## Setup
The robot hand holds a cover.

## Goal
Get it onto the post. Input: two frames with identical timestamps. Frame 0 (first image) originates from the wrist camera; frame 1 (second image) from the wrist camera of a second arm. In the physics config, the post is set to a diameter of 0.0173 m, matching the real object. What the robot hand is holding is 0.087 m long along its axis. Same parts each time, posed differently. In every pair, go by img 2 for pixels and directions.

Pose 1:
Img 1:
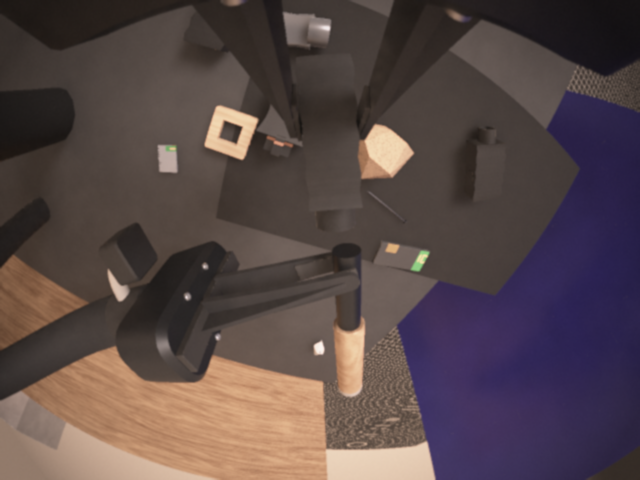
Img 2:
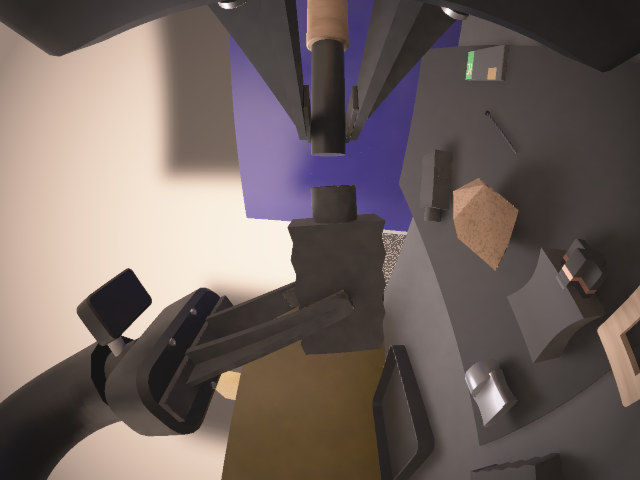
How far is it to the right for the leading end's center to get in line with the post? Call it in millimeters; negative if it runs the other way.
-2
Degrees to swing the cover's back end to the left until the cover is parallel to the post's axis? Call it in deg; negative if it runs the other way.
4
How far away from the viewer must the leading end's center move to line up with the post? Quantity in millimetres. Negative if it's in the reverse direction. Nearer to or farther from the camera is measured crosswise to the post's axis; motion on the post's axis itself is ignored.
5
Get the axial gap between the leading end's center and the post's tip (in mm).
16

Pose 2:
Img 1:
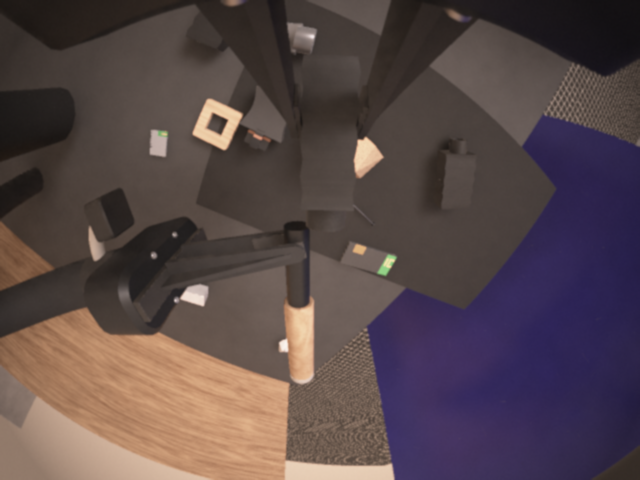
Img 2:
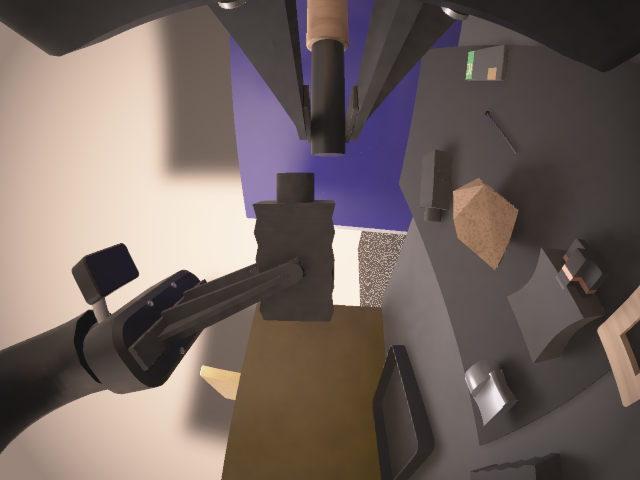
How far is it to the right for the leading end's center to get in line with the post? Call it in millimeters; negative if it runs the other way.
18
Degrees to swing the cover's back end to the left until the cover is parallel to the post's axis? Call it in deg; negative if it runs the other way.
0
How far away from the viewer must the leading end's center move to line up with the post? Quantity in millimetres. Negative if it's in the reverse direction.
-18
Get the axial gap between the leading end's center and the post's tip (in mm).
9
